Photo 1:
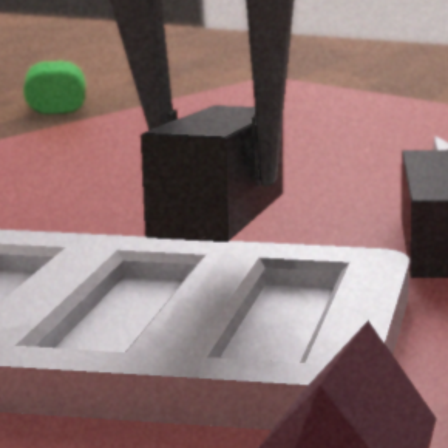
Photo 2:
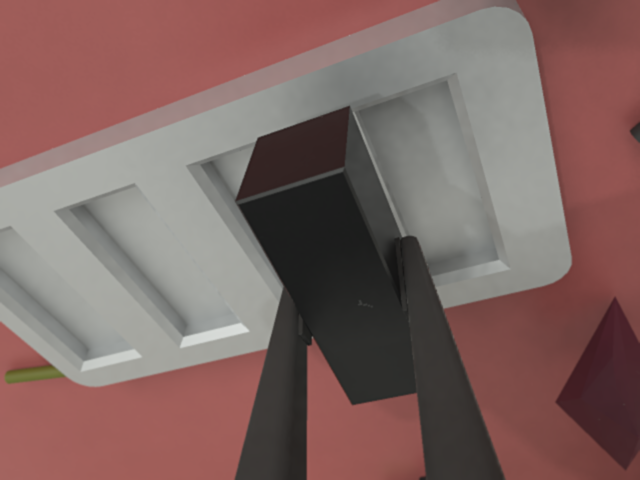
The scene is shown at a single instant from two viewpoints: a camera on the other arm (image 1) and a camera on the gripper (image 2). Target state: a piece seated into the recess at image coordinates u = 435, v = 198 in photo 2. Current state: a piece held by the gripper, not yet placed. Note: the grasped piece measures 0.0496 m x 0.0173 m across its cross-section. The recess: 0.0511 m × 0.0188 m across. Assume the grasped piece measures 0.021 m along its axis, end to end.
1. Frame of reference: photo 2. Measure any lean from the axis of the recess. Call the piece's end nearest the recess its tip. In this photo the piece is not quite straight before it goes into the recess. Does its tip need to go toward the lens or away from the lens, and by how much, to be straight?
Toward the lens, 6°
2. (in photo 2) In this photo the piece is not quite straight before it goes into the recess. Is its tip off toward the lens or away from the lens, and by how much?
Away from the lens, 6°
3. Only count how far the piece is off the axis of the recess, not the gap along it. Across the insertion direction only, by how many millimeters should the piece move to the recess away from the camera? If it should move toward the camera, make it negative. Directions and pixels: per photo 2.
+7.1 mm
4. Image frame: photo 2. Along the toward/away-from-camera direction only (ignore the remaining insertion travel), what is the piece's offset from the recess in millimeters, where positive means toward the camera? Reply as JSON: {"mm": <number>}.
{"mm": 7.1}
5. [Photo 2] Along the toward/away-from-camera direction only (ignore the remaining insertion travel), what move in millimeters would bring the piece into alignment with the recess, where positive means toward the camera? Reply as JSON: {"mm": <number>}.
{"mm": -7.1}
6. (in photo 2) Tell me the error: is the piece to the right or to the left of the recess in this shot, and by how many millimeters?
To the left, 17.3 millimeters
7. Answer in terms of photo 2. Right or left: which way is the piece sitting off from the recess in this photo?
left
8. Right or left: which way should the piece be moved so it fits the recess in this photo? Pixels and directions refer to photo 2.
right
